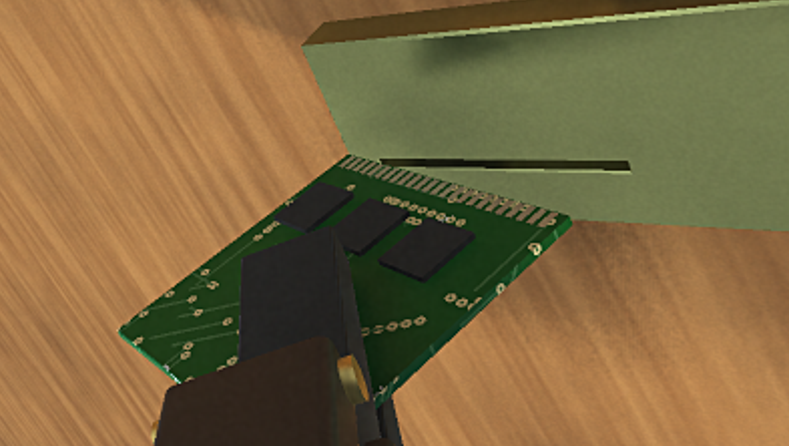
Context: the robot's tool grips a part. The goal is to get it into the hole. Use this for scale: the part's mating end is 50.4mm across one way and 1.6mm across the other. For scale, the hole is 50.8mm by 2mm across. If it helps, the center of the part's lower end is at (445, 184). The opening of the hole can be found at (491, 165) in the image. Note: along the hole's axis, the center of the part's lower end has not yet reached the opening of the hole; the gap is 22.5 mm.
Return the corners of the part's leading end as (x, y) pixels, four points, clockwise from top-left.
(350, 154), (567, 214), (570, 223), (353, 161)
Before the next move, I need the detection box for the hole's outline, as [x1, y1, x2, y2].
[379, 159, 628, 171]
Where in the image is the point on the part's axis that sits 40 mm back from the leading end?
(269, 329)
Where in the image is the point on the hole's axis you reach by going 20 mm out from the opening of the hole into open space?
(450, 233)
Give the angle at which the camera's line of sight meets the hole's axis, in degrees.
45°
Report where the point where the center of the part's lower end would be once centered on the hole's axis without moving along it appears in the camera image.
(445, 242)
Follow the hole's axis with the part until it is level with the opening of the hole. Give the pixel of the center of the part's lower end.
(494, 108)
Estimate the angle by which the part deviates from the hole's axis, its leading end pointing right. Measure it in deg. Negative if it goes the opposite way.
+14
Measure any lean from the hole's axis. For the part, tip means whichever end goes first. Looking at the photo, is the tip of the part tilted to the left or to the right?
To the right.
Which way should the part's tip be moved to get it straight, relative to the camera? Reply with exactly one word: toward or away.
away
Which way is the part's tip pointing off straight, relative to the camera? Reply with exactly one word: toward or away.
toward
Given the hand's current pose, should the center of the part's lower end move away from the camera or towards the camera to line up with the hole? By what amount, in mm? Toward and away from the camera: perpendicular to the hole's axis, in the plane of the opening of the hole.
Away, 13 mm
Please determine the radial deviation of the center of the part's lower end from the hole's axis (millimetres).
14 mm
